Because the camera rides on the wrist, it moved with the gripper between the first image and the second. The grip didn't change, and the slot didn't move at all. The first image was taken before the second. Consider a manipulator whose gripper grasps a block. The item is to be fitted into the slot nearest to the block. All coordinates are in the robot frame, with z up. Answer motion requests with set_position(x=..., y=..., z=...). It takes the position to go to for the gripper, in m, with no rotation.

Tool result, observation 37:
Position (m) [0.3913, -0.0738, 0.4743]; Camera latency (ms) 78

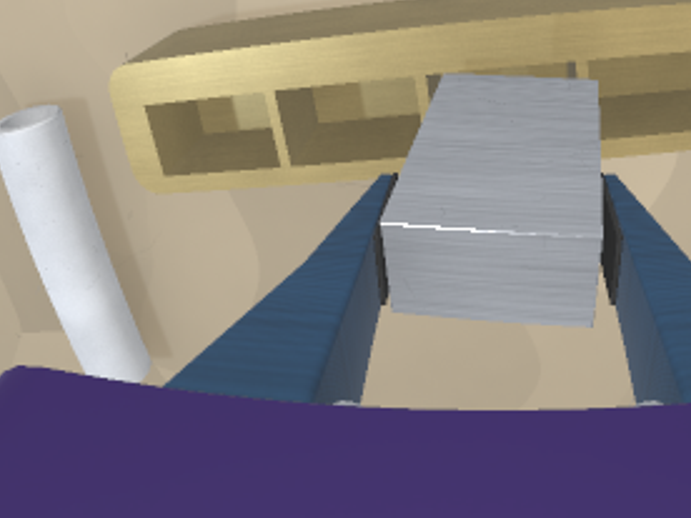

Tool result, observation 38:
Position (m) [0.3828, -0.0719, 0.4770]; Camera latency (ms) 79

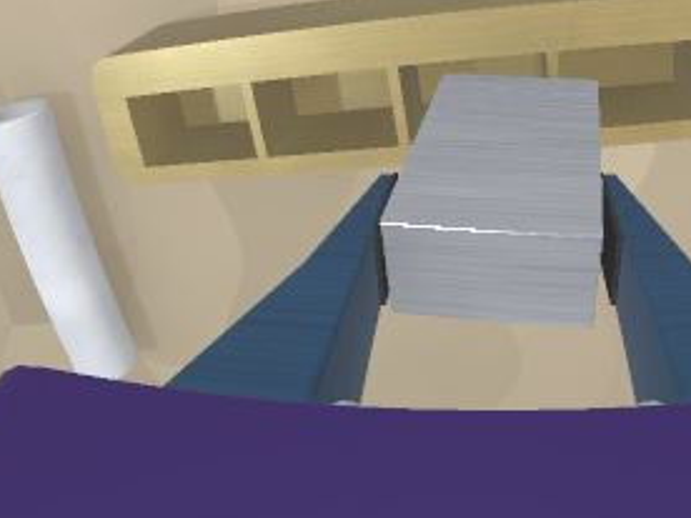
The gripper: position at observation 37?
[0.3913, -0.0738, 0.4743]
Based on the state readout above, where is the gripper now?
[0.3828, -0.0719, 0.4770]
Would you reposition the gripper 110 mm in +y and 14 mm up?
set_position(x=0.3828, y=0.0381, z=0.4910)
